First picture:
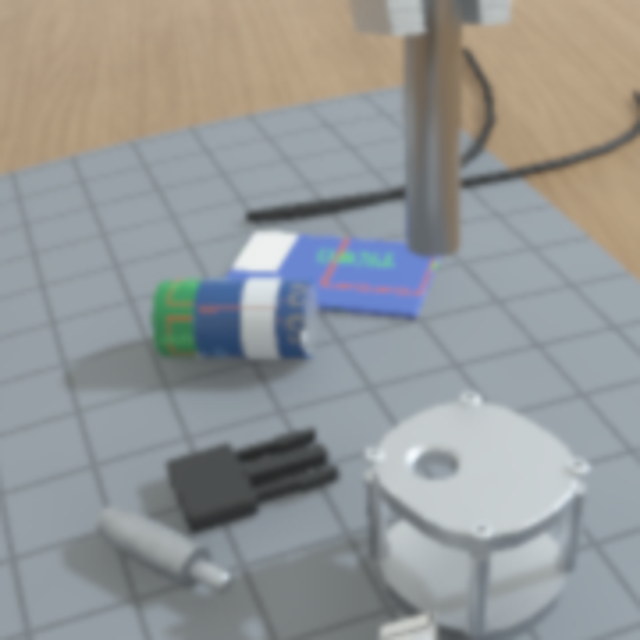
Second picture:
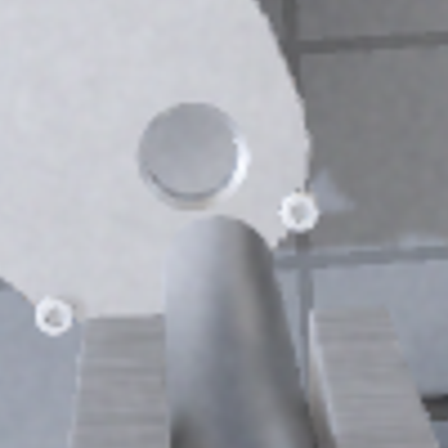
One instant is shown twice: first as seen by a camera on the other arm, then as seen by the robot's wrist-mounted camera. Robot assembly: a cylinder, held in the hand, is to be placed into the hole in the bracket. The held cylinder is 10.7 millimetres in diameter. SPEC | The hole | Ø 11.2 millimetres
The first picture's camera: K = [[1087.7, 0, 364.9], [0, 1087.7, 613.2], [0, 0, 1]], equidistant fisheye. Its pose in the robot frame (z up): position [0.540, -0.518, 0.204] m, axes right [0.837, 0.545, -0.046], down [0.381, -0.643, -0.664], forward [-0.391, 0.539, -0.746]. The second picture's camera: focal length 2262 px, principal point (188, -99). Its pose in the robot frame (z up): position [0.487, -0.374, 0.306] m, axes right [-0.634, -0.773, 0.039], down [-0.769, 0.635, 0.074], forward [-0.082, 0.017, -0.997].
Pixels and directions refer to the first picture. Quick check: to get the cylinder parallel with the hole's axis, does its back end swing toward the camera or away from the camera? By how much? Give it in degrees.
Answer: toward, 1°

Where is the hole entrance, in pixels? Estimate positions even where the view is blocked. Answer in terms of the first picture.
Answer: (434, 461)

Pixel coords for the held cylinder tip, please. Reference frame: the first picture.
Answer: (432, 245)

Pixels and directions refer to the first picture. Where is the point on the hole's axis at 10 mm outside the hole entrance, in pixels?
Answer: (434, 428)

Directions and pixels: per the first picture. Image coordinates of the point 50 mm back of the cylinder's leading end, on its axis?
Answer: (432, 7)

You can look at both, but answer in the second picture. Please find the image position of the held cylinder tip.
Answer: (218, 271)

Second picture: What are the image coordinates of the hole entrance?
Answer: (192, 156)

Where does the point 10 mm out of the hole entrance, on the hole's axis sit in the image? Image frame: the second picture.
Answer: (196, 173)

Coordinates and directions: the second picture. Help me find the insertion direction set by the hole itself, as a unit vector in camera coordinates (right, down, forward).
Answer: [-0.04, -0.07, 1.00]

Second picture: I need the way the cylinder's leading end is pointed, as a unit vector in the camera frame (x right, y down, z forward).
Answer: [-0.02, -0.09, 1.00]

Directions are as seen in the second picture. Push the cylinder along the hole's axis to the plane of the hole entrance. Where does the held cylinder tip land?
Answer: (192, 157)

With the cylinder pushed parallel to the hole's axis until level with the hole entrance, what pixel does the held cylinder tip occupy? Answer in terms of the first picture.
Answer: (434, 461)
